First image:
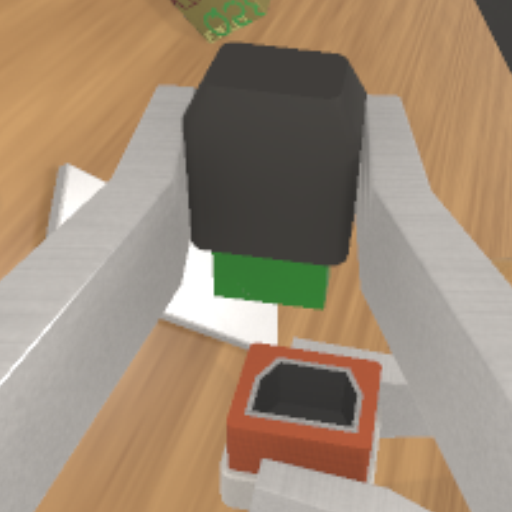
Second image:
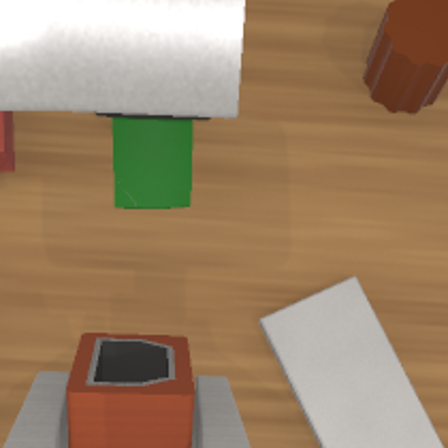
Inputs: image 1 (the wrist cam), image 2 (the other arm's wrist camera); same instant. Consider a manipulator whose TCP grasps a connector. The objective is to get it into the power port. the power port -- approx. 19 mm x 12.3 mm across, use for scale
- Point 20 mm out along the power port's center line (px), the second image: (134, 244)
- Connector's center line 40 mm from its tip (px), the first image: (278, 80)
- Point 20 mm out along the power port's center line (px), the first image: (312, 320)
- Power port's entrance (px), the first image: (307, 392)
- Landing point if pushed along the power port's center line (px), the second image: (148, 346)

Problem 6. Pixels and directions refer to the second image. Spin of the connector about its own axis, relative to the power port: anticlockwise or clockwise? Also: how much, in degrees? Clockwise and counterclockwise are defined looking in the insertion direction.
Anticlockwise, 2°

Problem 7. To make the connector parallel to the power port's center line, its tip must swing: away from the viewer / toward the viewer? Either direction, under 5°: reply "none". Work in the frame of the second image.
none

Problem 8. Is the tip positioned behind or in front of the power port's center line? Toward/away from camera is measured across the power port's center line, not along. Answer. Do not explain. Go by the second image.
Behind

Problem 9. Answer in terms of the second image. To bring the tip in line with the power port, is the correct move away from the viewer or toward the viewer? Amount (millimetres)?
Toward, 7.3 mm
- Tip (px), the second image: (152, 200)
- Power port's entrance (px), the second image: (133, 360)
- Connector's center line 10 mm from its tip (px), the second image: (151, 133)
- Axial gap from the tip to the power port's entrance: 25.9 mm
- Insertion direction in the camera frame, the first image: [-0.08, 0.81, 0.58]
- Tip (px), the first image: (275, 279)
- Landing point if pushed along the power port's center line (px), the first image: (272, 375)

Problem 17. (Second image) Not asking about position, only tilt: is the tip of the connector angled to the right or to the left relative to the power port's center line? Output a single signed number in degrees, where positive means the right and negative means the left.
+1
